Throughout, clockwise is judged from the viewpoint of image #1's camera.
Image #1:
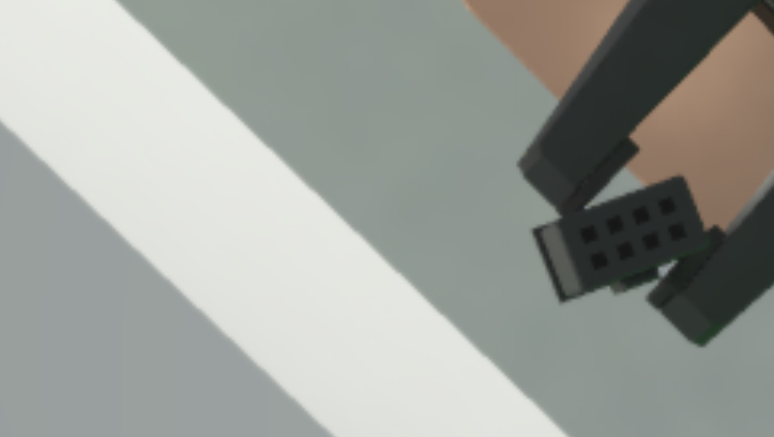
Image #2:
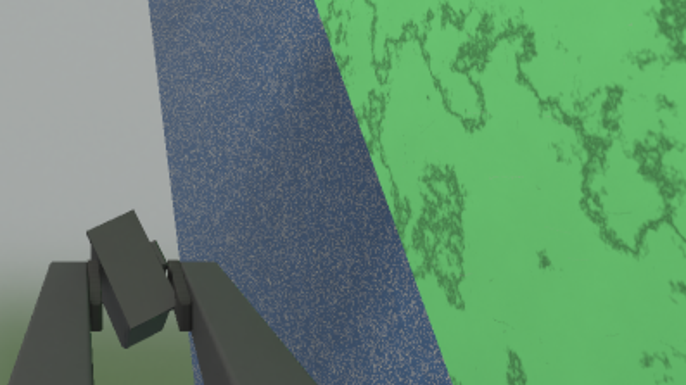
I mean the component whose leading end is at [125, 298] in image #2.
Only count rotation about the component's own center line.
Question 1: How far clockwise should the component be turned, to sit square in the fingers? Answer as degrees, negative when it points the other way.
-24
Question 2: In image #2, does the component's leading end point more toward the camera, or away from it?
Away
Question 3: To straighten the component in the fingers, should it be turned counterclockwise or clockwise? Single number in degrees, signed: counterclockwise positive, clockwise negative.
24
